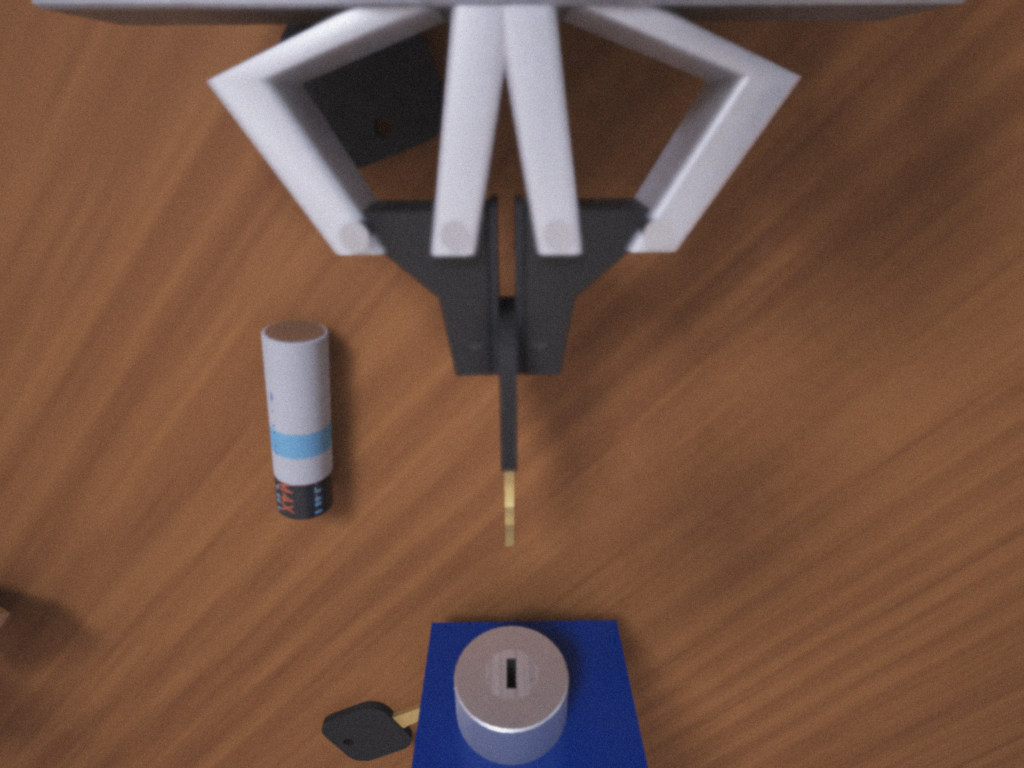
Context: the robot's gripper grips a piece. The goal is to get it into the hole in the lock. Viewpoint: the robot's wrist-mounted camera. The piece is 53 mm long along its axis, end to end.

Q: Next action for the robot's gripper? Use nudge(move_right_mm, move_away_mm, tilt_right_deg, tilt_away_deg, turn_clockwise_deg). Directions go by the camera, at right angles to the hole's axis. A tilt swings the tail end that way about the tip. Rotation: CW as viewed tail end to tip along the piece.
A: nudge(0.0, -0.1, 0, 0, 0)
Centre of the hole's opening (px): (511, 673)
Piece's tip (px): (509, 541)
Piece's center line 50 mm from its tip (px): (507, 325)
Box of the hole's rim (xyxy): [506, 658, 516, 688]
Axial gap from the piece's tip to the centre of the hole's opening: 43.7 mm
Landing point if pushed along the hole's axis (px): (511, 673)
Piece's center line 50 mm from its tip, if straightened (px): (507, 325)
